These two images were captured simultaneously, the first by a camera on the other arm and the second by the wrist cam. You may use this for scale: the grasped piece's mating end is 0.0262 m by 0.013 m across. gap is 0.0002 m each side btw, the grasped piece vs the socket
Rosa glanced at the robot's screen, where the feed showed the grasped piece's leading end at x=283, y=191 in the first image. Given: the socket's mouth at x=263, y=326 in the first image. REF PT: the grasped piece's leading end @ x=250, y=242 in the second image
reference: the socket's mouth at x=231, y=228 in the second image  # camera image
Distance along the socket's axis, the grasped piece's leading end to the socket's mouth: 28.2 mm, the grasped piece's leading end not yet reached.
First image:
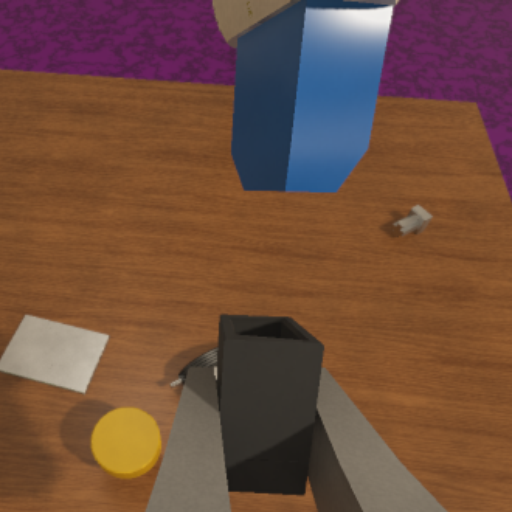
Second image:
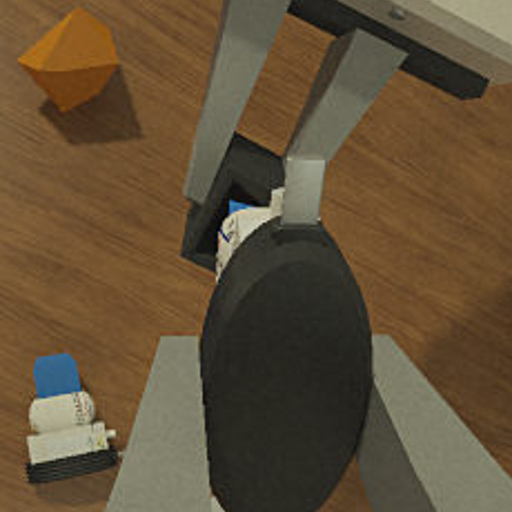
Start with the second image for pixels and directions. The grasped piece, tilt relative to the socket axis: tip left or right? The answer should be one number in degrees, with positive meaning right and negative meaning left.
-3

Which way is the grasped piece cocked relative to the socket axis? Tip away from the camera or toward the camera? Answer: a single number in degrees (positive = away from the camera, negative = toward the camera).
6

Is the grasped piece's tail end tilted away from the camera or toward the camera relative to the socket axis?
toward

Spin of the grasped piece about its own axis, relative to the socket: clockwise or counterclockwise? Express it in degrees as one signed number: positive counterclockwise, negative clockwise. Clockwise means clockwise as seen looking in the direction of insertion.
26

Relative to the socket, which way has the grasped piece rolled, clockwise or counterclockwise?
counterclockwise

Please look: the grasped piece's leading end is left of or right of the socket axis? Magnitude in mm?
right, 5.4 mm

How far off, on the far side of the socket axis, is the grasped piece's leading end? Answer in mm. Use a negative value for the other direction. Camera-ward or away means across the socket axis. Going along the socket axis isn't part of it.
-9.9

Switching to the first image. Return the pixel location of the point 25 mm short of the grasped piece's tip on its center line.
x=300, y=28

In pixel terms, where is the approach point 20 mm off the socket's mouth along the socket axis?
x=270, y=237

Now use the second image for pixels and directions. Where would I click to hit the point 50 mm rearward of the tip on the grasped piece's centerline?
x=268, y=337

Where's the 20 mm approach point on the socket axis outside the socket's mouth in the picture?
x=230, y=260

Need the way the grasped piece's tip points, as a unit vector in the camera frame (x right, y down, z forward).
[0.03, -0.53, 0.85]

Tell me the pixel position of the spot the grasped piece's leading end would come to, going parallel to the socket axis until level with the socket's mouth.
x=249, y=198

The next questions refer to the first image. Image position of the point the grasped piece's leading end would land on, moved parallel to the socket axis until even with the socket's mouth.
x=270, y=336

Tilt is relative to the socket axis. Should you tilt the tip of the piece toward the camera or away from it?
toward
